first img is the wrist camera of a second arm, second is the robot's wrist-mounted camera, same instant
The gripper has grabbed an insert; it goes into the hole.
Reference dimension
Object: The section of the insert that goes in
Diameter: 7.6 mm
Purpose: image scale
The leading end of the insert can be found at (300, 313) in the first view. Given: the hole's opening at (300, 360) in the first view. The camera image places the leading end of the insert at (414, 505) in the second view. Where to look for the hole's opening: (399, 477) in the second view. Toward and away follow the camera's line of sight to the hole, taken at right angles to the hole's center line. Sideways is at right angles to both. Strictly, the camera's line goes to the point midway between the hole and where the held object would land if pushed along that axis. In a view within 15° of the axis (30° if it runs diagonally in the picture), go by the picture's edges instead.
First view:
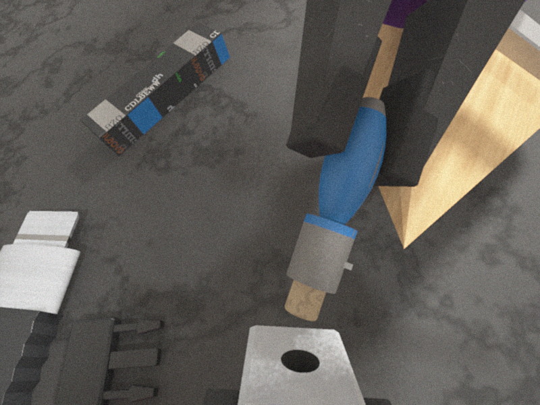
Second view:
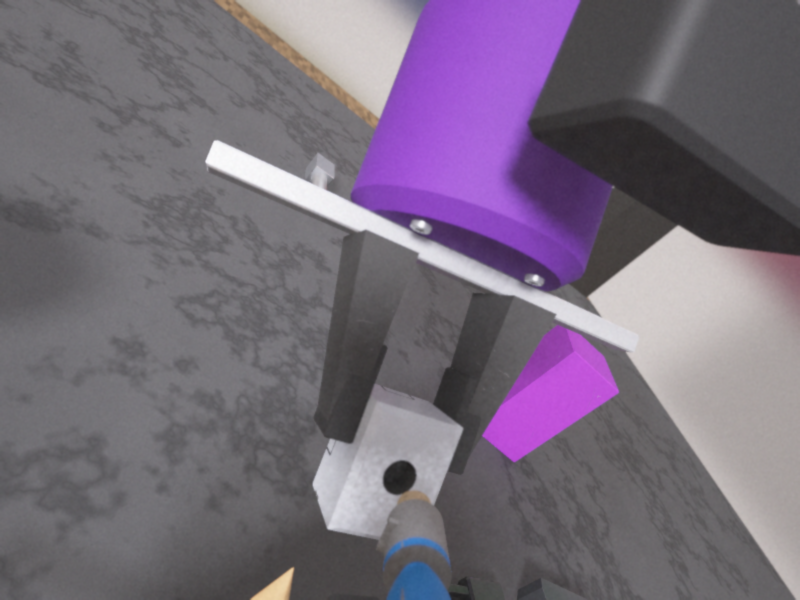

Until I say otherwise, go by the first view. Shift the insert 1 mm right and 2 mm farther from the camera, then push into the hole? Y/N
No. That move goes the wrong way. Tilt the insert's rear end 15.2 deg left and 11.7 deg closer to the camera, pivoting on its tip. Move the insert 1 mm right and 2 mm closer to the camera. Then slide it straight in.

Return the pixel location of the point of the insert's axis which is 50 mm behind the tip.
(371, 105)

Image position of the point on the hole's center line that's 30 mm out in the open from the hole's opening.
(309, 227)

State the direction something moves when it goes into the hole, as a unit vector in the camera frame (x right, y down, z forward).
[-0.05, 0.99, 0.12]

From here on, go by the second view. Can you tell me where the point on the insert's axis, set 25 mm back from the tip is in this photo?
(417, 591)

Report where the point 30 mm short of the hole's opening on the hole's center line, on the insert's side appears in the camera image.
(453, 552)

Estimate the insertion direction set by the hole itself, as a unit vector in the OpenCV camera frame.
[-0.32, -0.09, 0.94]

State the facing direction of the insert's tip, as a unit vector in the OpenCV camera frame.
[0.00, -0.14, 0.99]

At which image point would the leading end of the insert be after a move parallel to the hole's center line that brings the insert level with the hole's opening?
(399, 484)

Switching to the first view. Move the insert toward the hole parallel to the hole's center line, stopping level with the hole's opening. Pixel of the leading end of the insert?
(297, 356)
